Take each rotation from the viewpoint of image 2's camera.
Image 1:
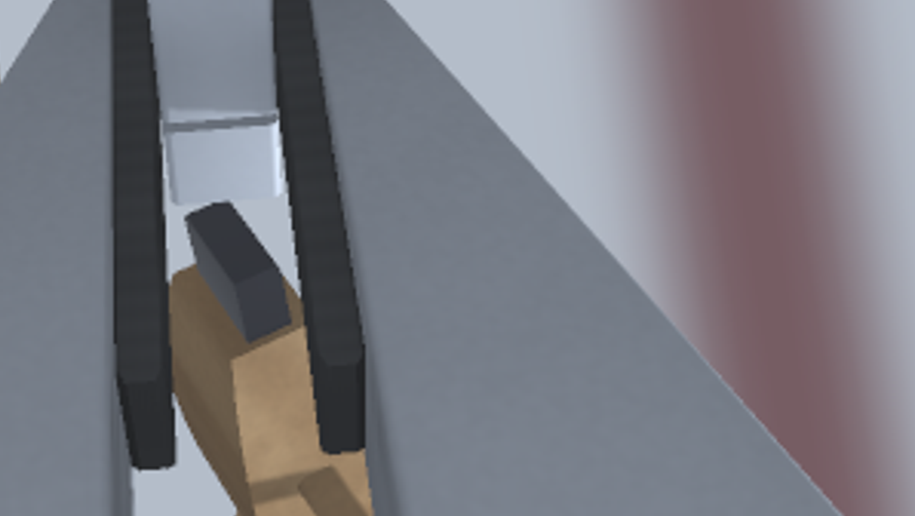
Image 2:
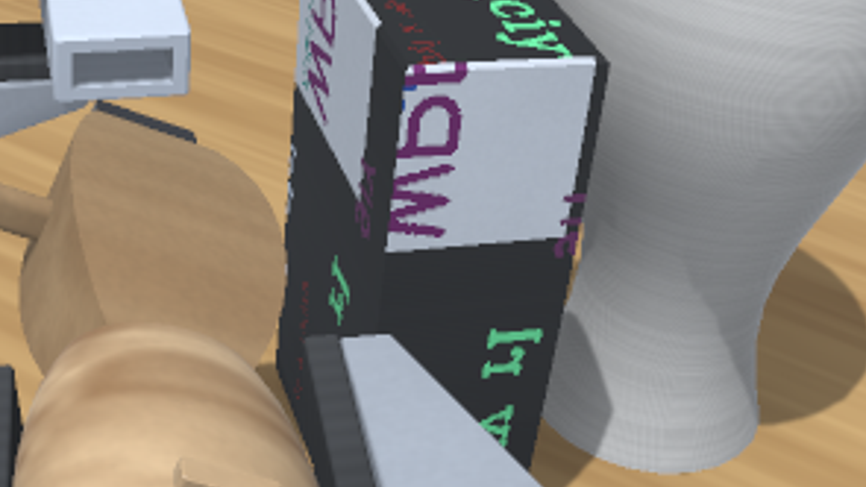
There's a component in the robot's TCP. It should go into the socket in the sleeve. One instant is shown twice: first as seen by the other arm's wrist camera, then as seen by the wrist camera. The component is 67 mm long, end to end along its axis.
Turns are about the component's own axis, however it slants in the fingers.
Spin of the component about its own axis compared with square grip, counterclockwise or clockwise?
clockwise
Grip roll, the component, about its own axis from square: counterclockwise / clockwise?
clockwise
